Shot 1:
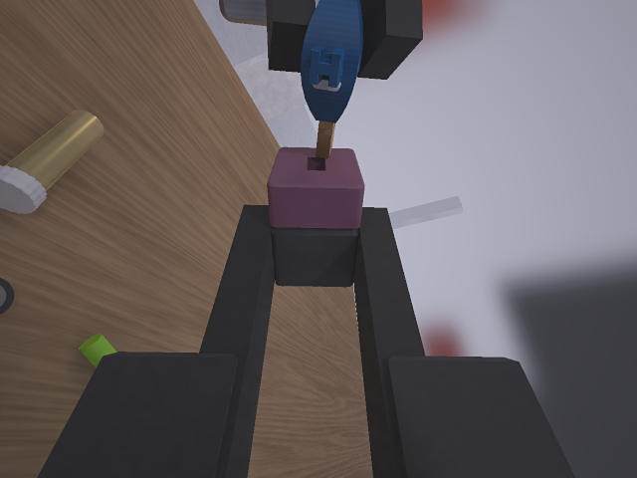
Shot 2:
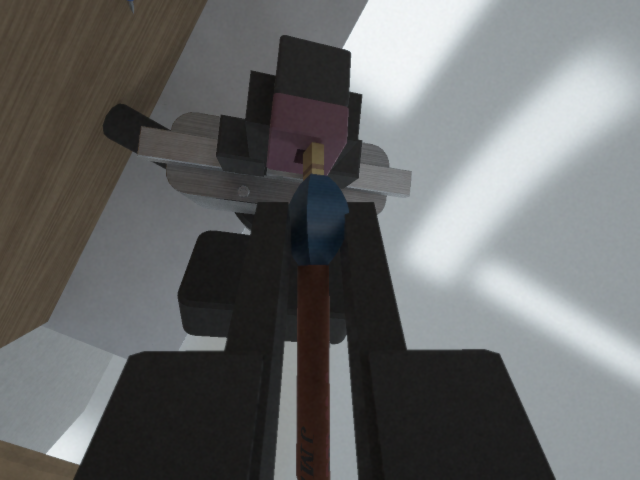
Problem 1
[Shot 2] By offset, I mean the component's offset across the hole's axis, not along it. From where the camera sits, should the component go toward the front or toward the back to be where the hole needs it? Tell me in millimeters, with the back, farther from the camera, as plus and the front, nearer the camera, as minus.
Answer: +5.1 mm
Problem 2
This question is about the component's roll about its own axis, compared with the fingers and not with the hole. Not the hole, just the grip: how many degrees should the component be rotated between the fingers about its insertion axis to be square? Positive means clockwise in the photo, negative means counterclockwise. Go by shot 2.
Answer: -20°
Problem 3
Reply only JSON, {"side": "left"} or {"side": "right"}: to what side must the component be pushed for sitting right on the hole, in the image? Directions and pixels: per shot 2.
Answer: {"side": "left"}
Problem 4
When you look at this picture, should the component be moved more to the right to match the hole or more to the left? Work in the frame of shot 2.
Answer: left
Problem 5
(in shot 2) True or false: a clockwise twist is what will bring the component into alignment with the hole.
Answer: False
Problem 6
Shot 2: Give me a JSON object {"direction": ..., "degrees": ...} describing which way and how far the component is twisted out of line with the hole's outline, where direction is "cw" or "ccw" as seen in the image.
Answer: {"direction": "cw", "degrees": 9}
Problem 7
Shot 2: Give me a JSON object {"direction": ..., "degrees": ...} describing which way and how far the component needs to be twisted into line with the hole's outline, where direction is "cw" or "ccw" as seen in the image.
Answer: {"direction": "ccw", "degrees": 9}
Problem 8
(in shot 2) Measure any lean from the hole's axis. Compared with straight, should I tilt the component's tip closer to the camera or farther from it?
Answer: Farther from the camera.
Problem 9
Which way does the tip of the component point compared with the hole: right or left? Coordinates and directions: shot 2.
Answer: Left
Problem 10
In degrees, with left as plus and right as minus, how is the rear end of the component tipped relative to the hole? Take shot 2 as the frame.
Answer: -4°
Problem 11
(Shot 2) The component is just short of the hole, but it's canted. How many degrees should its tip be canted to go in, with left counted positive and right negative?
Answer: -4°
